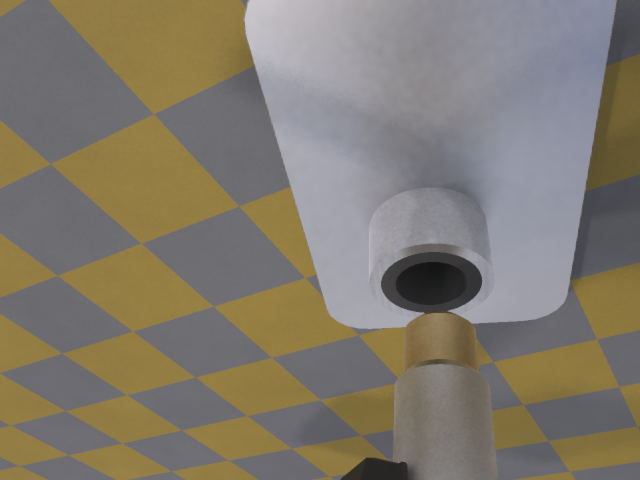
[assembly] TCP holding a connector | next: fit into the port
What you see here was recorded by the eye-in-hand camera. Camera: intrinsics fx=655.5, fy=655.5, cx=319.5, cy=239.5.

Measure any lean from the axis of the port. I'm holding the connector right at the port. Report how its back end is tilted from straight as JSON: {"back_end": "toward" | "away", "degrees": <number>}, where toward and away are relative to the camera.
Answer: {"back_end": "toward", "degrees": 1.7}
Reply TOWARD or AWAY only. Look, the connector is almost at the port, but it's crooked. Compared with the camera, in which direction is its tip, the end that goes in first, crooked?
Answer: AWAY
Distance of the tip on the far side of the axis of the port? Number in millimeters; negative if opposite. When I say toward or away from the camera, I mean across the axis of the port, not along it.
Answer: 0.9
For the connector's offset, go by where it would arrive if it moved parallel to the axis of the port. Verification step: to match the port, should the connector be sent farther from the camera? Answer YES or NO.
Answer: NO
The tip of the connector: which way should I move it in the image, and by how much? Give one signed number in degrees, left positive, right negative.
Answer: 1.8°
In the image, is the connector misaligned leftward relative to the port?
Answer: No
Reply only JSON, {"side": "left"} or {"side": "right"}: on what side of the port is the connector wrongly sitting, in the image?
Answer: {"side": "right"}
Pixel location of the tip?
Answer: (439, 325)
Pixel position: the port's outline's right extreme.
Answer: (467, 282)
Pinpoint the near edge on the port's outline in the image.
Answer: (429, 261)
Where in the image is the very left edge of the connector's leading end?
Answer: (414, 325)
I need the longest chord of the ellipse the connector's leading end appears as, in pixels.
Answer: 50
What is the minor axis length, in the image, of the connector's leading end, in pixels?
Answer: 28
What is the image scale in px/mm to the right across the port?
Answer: 5.0
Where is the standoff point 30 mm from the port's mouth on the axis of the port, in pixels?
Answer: (440, 422)
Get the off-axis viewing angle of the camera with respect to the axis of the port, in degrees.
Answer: 52.8
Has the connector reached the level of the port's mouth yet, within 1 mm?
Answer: no
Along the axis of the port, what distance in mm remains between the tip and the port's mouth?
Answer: 9.4 mm
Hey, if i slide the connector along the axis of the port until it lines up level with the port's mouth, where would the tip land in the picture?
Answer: (436, 286)
